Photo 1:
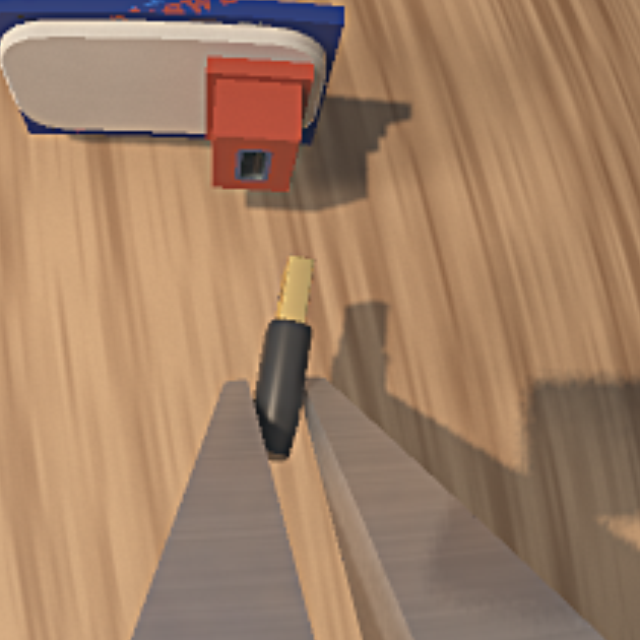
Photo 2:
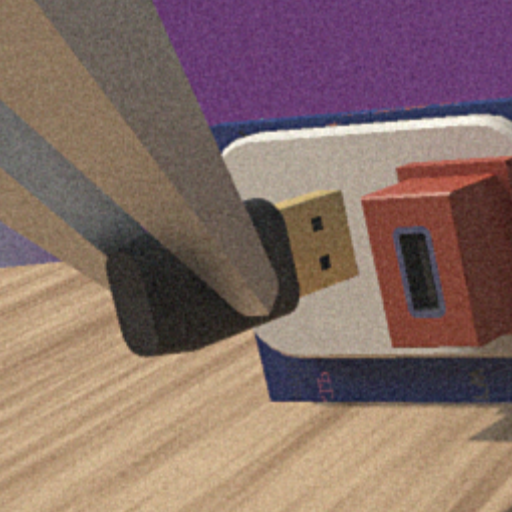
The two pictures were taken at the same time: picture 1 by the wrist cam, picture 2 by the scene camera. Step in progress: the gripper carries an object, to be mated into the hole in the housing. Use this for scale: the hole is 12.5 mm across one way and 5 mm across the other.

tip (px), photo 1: (298, 267)
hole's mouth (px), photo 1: (252, 165)
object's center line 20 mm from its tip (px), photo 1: (281, 374)
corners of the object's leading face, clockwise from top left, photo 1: (289, 254), (315, 258), (305, 280), (282, 275)
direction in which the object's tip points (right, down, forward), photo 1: [0.17, -0.97, 0.19]
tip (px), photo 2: (339, 232)
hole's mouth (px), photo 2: (419, 272)
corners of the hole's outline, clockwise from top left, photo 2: (398, 234), (424, 232), (440, 310), (414, 311)
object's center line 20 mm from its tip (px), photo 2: (225, 272)
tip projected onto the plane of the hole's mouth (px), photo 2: (449, 189)
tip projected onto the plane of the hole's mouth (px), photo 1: (300, 139)

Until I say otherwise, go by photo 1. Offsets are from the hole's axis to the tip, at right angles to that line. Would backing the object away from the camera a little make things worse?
No

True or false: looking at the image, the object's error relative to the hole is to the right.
True

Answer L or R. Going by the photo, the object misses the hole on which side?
R

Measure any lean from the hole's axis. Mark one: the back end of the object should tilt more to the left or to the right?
right

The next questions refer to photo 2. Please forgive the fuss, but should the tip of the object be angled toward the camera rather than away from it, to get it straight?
No

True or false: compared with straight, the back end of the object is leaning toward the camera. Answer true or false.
false
